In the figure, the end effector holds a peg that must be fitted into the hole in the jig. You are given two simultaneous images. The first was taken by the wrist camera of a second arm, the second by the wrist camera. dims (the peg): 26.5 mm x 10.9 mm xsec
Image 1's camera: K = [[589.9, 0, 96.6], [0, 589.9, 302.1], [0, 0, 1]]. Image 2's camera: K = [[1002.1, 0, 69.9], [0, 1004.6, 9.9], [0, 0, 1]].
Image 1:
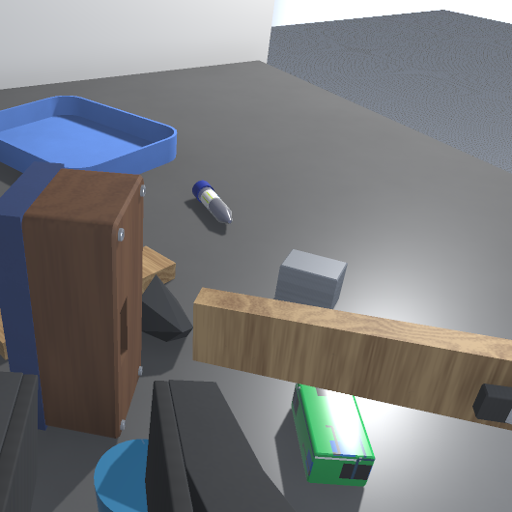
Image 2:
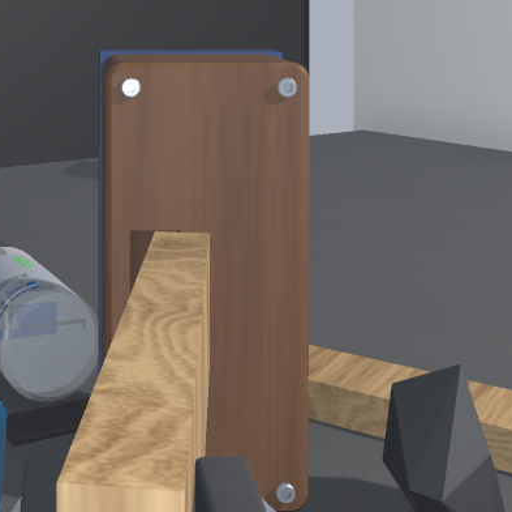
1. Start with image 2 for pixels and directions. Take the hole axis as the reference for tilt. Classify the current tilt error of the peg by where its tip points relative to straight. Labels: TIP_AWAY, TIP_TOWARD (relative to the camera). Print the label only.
TIP_AWAY
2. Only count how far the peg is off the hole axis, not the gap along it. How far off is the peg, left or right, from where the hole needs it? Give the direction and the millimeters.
4.9 mm right
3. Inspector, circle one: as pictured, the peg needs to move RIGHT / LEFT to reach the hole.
Left
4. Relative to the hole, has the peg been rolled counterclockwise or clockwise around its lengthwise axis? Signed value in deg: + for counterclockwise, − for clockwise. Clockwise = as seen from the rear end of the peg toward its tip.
0
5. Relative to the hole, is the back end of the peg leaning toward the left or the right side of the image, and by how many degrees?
Toward the left side, 8 degrees
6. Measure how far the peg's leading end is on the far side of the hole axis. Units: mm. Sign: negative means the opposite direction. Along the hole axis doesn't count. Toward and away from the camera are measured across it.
-5.1
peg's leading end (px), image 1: [197, 324]
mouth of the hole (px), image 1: [123, 332]
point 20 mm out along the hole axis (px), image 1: [175, 339]
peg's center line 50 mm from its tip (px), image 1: [339, 352]
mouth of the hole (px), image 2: [154, 290]
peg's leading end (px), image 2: [182, 299]
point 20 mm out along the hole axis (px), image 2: [162, 318]
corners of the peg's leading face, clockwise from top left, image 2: [154, 231], [209, 233], [209, 368], [154, 365]
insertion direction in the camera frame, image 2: [0.00, -0.02, 1.00]
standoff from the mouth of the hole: 27.6 mm
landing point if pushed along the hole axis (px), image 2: [168, 262]
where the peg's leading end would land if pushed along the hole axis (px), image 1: [125, 314]
